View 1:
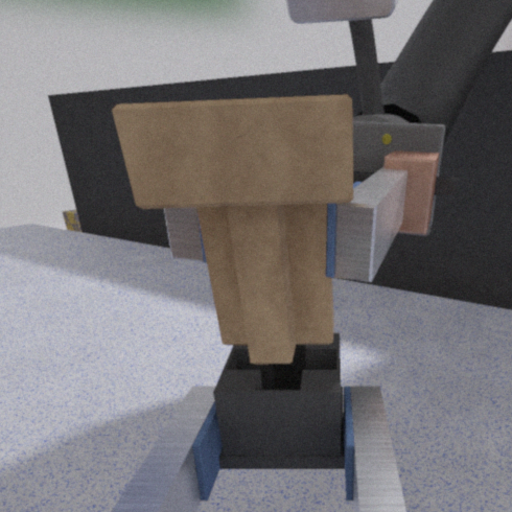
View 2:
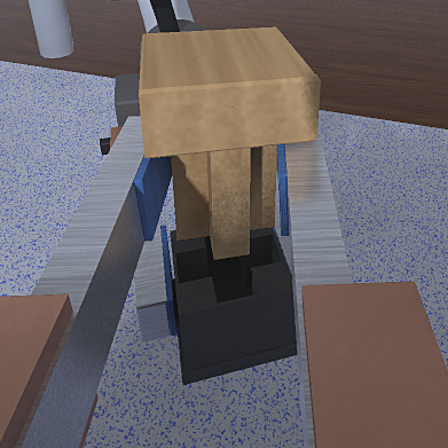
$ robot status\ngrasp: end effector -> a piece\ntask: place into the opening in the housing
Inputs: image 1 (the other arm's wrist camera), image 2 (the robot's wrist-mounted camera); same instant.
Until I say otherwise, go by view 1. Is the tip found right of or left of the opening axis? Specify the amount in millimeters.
left, 0.7 mm

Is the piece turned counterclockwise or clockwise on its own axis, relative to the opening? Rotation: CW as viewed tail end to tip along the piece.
clockwise

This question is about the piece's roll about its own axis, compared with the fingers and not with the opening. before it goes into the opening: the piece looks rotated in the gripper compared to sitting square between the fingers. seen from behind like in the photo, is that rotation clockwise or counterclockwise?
counterclockwise

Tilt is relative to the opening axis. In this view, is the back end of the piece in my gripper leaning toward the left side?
Yes

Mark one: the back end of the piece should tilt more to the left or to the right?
right

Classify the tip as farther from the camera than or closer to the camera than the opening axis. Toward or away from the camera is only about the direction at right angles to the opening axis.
closer

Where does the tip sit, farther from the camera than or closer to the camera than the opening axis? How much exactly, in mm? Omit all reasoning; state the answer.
closer, 5.0 mm

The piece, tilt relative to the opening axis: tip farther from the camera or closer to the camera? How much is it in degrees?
0°
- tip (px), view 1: [280, 337]
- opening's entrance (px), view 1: [283, 359]
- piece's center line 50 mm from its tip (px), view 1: [263, 182]
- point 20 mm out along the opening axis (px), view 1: [280, 309]
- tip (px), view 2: [224, 224]
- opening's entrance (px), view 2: [228, 257]
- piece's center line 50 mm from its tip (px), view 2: [222, 107]
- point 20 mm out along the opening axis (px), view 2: [225, 215]
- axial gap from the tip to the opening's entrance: 11.6 mm
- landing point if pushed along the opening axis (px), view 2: [226, 248]
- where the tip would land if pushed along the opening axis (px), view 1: [282, 366]

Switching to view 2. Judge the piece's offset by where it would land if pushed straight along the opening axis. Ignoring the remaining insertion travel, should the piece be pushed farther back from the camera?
No.

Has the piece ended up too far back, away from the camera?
Yes
